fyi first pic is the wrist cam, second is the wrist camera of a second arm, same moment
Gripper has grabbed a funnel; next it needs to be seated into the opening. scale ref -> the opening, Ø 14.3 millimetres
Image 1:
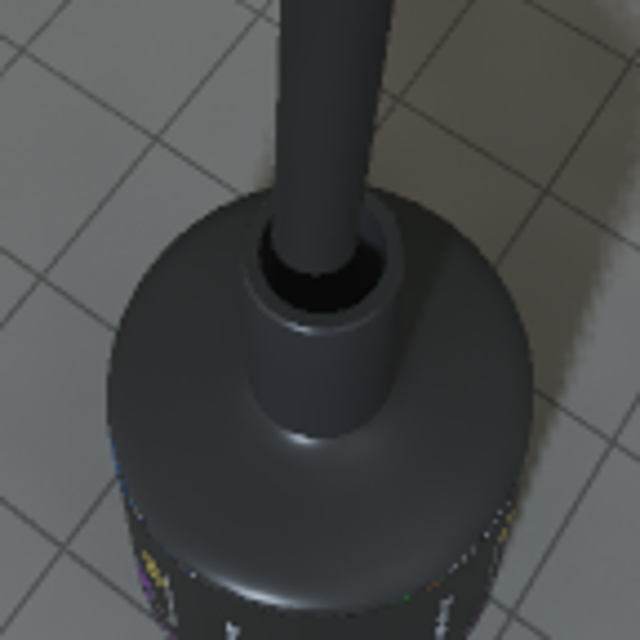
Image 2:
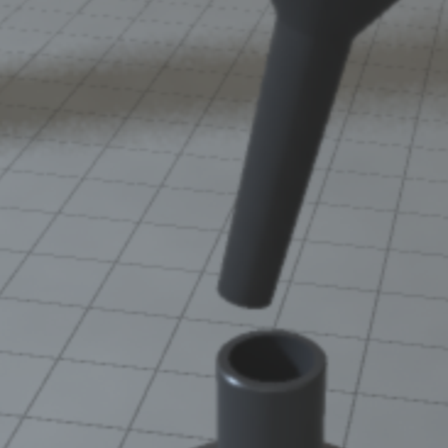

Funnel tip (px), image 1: (314, 238)
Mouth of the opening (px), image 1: (323, 251)
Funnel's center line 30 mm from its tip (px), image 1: (333, 35)
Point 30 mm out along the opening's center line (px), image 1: (324, 118)
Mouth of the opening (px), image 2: (271, 358)
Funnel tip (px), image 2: (244, 294)
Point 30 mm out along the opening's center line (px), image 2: (274, 191)
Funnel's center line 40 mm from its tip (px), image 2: (309, 49)
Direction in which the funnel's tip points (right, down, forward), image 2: [-0.28, 0.80, 0.53]
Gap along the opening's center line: 12.7 mm
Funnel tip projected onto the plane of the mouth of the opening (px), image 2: (244, 361)
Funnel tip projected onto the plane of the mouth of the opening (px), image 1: (314, 289)

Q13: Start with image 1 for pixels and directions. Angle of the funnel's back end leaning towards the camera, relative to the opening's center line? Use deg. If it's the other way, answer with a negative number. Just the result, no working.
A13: -13

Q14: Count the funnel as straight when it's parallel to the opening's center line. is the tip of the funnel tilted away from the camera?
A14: no

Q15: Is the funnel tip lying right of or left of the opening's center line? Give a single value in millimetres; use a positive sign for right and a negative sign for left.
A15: -0.9

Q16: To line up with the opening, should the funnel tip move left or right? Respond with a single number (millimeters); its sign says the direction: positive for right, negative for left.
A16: 0.9

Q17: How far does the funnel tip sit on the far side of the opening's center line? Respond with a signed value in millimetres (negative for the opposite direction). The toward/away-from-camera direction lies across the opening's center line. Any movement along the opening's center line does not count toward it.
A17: -4.4

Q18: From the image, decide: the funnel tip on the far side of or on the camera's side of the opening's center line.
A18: Camera's side

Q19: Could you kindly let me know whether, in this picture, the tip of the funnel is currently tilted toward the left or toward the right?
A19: The tip is tilted toward the left.

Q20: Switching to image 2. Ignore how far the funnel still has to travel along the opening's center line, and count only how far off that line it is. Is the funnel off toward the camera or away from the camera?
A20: toward the camera
